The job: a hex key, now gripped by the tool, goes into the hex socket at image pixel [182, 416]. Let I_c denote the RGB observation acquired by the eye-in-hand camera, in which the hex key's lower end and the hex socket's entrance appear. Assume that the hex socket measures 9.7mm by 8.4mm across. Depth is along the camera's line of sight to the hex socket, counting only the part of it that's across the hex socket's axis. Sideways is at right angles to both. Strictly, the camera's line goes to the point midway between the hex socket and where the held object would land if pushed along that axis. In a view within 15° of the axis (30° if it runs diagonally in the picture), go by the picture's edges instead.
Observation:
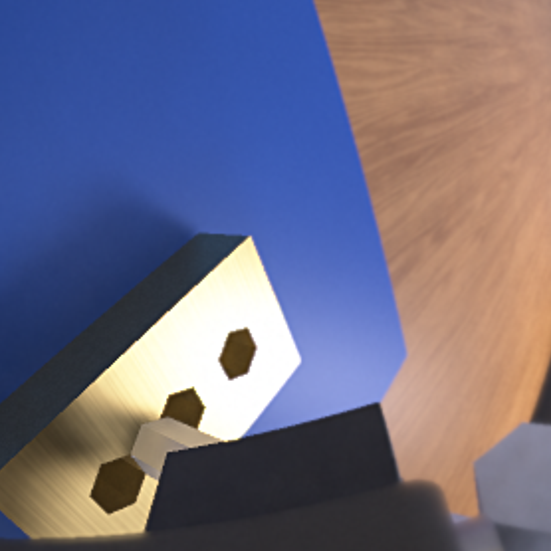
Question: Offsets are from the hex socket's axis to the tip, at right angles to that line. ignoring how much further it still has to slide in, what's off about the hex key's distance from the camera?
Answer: it's too close
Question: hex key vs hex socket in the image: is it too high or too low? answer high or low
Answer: low
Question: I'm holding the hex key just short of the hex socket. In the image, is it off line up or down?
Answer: down
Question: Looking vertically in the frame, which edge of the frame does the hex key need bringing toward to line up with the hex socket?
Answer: The top edge
